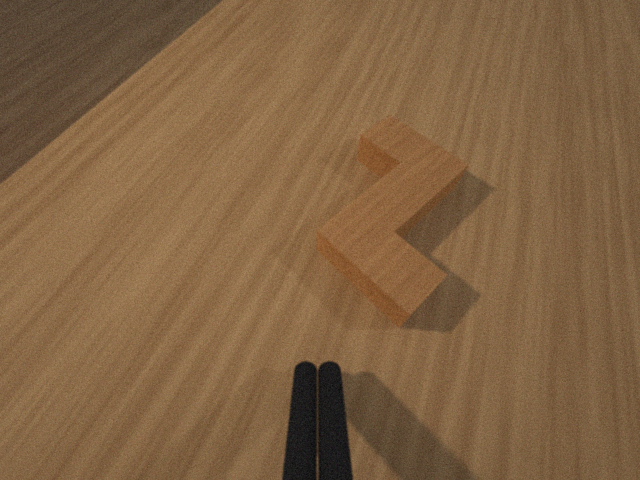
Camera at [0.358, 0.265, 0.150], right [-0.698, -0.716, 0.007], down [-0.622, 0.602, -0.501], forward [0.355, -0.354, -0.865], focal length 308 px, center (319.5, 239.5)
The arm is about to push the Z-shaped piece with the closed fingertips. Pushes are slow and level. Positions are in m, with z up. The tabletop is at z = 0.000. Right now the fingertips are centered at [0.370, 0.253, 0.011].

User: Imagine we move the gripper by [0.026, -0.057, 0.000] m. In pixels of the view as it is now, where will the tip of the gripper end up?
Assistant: [362, 248]

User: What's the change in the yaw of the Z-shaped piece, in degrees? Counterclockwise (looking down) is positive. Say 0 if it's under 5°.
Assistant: 0

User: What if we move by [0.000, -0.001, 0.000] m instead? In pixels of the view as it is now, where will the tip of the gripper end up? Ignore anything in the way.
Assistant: [319, 369]

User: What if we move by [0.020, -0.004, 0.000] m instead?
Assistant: [292, 329]

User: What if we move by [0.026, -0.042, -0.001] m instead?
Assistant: [341, 269]
